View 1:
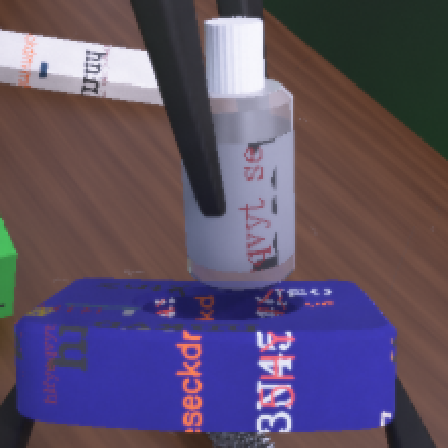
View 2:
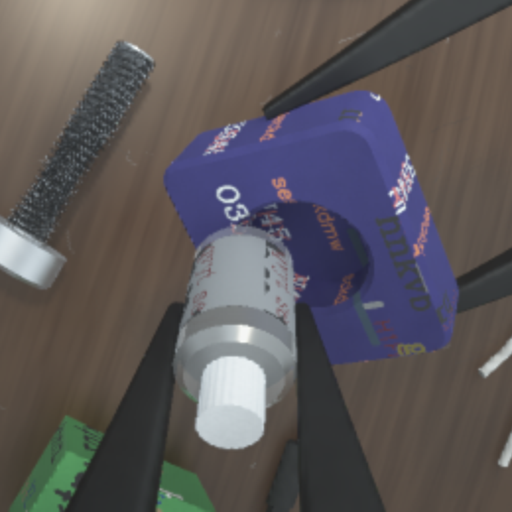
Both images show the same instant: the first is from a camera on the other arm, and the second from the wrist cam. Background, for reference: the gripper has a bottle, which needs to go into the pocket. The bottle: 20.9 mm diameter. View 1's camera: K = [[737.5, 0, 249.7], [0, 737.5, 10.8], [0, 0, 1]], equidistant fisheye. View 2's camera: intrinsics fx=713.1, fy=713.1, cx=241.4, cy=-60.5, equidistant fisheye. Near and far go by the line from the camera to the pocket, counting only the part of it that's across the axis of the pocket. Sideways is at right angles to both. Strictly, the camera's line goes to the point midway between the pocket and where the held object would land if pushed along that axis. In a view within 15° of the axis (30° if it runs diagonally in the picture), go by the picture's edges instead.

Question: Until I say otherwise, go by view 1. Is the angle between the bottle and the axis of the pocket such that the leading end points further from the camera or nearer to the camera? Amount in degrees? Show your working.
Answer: If it were straight, the bottle would be seen about 81° from end-on
It's seen about 63° from end-on
Its rear end leans 81 - 63 = 18° nearer to the camera, so its leading end points further from the camera
So: Further, 18°

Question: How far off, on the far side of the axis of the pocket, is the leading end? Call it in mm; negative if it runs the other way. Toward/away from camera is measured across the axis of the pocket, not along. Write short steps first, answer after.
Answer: View 1: leading end at [242, 273], pocket at [219, 301]
View 2: leading end at [243, 263], pocket at [301, 261]
Let g be the gap along the axis, d the offset away from view 1's camera, and s the offset to the right in view 1
s ≈ 4.3 mm
In view 1 it looks 5.6 mm out along the axis: 0.98 g + 0.19 d = 5.6
In view 2 it looks -10.9 mm across the axis (right is positive): -0.73 d - 0.69 s = -10.9
Solving: g = 3.6 mm, d = 10.9 mm
So: +10.9

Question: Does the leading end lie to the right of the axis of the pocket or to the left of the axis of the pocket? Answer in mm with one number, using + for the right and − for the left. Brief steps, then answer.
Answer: Leading end at [242, 273], pocket at [219, 301]
Gap along the axis ≈ 3.6 mm
Pushed straight in, it lands at [242, 291]
Its miss has a component of 22.9 px to the right
Scale that way ≈ 5.3 px/mm
Offset = 22.9 / 5.3 = 4.3 mm
So: +4.3

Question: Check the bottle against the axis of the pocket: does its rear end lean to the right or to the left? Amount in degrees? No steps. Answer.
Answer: Left, 2°

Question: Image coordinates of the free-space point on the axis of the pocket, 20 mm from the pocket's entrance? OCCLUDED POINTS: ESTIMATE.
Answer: [219, 194]

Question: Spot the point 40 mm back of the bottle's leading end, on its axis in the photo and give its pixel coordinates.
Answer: [234, 75]

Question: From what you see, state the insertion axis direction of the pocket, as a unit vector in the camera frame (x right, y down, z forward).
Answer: [0.00, 0.98, -0.20]

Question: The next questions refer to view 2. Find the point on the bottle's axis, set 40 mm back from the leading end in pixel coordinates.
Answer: [233, 386]

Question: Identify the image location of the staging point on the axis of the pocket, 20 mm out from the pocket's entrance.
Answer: [271, 320]

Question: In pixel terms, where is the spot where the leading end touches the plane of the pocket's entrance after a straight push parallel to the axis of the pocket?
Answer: [248, 253]

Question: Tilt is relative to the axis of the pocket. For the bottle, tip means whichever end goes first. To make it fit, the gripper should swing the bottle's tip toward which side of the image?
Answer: Right

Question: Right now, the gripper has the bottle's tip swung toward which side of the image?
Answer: Left

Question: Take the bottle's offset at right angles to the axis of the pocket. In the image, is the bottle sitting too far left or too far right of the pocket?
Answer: Left

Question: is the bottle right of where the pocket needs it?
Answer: no
